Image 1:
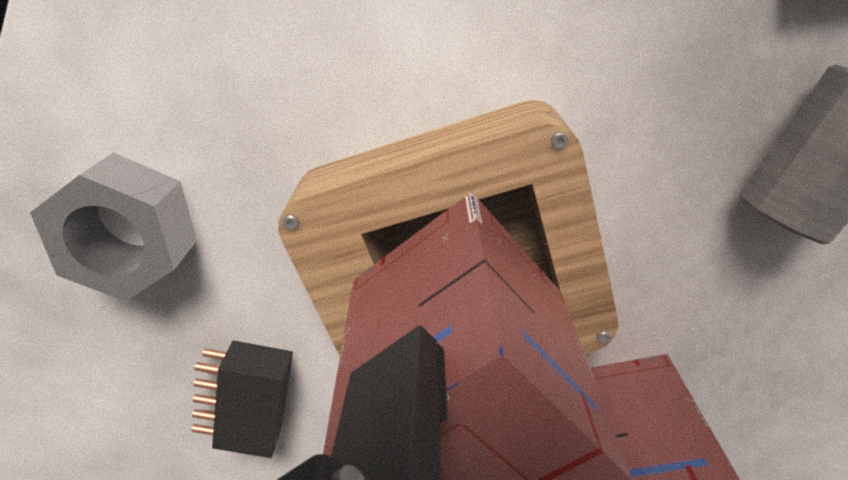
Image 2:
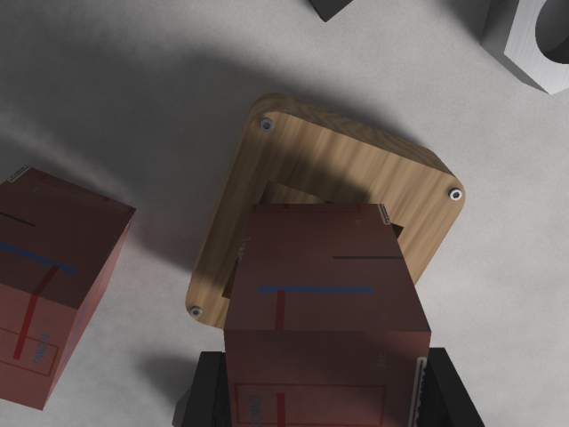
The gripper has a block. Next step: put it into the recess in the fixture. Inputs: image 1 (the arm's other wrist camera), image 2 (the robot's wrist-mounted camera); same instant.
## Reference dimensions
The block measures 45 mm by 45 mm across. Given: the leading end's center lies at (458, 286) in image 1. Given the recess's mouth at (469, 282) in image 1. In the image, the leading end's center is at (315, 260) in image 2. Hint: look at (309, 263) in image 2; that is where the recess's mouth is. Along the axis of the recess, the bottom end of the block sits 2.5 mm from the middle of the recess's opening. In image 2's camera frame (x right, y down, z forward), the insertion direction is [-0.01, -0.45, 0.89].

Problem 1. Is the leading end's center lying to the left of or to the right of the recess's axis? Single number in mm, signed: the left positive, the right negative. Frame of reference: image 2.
-2.5
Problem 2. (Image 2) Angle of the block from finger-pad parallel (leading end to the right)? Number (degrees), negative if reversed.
+3
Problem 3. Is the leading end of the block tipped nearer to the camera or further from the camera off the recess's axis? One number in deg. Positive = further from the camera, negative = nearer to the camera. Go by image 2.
+1
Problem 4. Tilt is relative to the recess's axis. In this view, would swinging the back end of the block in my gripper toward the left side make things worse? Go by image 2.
Yes
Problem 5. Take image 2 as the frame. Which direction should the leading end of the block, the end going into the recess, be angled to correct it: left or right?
left
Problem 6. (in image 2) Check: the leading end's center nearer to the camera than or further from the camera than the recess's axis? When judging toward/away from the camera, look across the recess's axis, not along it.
Nearer
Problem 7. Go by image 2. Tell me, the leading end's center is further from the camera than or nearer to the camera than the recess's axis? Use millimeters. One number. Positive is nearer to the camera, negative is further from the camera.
+2.4
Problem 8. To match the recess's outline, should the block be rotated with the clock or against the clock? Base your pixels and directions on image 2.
with
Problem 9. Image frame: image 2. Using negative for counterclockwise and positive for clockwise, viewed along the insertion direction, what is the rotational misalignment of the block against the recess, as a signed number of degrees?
-22°
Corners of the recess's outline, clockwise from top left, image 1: (360, 234), (532, 183), (569, 326), (416, 364)
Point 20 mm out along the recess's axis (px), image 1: (473, 320)
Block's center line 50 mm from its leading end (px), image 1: (472, 414)
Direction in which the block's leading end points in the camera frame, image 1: [-0.01, -0.51, 0.86]
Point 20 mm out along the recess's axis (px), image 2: (313, 296)
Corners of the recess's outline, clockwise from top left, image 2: (268, 179), (404, 227), (344, 333), (221, 296)
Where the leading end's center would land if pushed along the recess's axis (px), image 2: (315, 256)
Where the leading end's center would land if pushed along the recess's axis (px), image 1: (458, 282)
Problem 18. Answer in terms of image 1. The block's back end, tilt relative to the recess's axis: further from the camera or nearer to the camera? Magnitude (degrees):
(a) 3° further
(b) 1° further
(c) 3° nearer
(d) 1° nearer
a
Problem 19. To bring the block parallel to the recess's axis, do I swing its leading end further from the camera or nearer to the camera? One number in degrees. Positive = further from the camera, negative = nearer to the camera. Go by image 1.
+3
